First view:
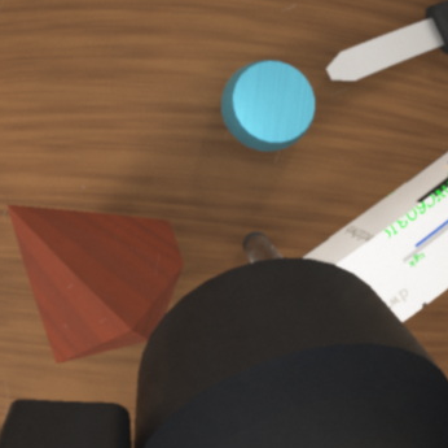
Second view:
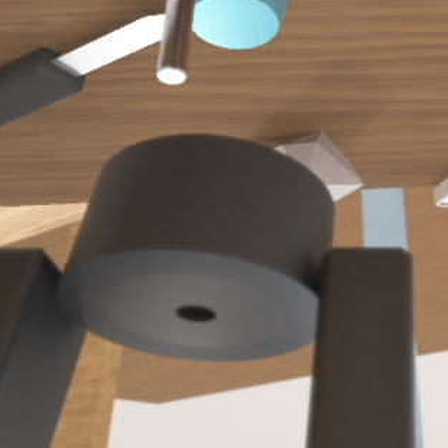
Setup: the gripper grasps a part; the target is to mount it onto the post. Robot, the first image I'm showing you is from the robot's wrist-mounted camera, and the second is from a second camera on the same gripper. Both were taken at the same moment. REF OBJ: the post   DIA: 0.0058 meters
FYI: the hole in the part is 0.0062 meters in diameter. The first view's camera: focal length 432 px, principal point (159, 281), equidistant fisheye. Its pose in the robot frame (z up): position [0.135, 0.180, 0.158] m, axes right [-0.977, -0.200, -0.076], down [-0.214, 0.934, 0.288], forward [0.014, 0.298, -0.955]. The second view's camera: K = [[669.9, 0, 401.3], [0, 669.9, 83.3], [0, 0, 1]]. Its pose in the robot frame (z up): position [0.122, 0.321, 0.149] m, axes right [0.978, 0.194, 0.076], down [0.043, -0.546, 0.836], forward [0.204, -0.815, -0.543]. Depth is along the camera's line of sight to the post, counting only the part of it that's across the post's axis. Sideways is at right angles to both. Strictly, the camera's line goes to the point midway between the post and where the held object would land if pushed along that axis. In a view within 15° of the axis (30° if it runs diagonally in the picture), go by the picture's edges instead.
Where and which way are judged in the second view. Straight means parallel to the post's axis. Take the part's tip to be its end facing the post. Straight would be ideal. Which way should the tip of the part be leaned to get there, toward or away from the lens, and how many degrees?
Toward the lens, 7.7°

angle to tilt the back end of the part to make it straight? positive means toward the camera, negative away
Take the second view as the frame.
-7.7°

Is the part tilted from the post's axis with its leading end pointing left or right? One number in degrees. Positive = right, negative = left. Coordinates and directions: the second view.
+7.0

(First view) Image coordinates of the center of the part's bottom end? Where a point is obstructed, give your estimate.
(271, 379)

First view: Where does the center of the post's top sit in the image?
(303, 316)

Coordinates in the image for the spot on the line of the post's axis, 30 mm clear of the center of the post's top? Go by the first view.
(347, 389)

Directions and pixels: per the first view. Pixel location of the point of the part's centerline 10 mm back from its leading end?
(287, 425)

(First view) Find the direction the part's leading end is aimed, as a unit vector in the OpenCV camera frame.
[0.00, -0.44, 0.90]

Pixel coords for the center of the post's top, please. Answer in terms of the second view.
(171, 77)

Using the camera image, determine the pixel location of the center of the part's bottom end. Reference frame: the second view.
(219, 201)

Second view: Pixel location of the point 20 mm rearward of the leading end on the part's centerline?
(196, 313)

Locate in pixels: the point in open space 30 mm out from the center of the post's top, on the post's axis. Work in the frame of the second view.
(151, 223)

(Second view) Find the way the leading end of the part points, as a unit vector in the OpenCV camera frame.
[0.00, -0.74, 0.67]

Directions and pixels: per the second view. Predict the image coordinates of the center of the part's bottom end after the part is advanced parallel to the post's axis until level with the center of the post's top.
(229, 73)

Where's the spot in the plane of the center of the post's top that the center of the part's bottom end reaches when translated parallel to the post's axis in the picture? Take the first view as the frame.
(250, 314)
